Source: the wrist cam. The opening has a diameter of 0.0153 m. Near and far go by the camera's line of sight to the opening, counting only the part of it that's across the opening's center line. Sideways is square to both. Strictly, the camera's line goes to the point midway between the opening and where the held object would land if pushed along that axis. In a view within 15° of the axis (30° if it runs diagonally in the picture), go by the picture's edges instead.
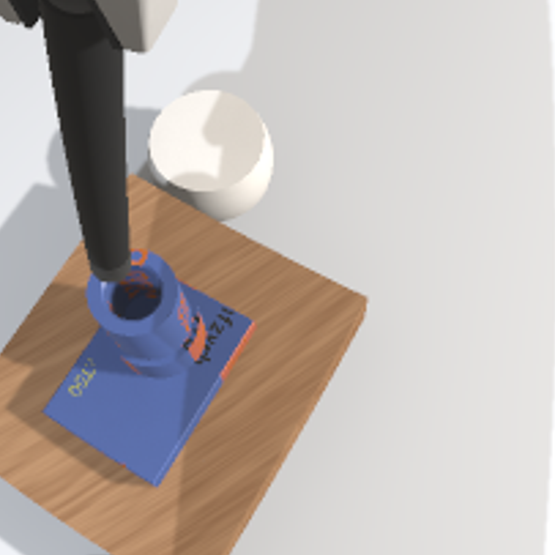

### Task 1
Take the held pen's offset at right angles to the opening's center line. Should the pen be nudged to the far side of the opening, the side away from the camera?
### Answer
Yes
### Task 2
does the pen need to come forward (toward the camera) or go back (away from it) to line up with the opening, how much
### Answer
back, 3.6 mm
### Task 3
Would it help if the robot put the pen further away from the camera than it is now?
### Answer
Yes
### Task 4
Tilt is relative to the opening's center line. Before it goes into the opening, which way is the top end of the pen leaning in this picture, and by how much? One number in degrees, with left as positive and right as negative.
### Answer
-7°
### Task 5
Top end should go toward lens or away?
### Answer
away
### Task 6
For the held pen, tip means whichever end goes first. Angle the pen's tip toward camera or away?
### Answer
toward
